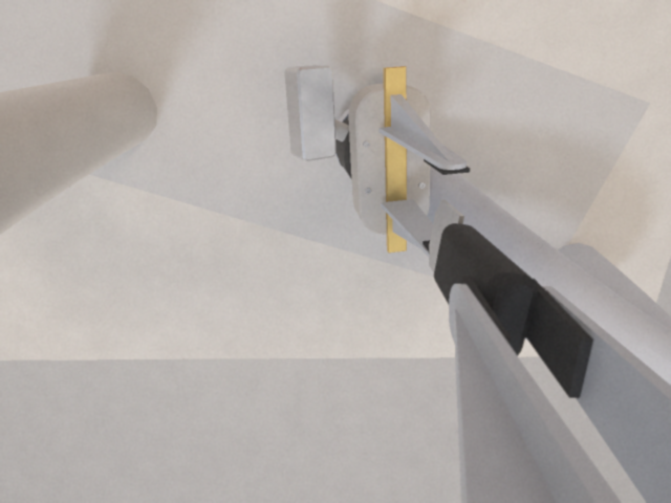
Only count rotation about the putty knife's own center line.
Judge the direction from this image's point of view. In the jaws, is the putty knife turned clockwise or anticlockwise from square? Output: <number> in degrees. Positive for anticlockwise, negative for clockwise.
-6
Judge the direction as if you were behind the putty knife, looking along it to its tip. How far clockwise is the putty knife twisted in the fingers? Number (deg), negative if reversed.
6
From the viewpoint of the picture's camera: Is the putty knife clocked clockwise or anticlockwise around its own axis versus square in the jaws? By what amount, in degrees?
Clockwise, 6 degrees
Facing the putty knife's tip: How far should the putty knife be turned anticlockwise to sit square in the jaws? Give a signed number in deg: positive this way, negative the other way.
-6
